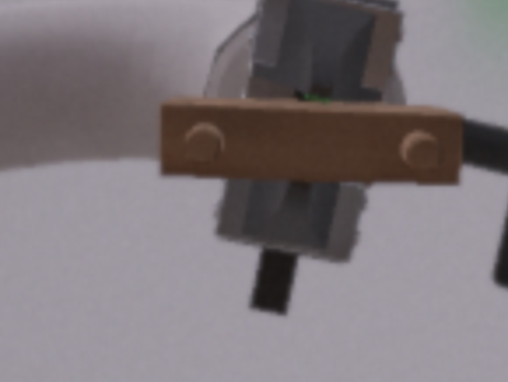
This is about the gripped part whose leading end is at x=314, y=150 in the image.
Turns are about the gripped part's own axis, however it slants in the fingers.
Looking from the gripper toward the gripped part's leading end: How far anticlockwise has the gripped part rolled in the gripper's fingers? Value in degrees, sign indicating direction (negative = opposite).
-10
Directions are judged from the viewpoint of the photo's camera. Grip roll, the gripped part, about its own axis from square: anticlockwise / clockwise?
Anticlockwise
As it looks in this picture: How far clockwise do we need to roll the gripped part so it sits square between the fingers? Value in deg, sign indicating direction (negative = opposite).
10
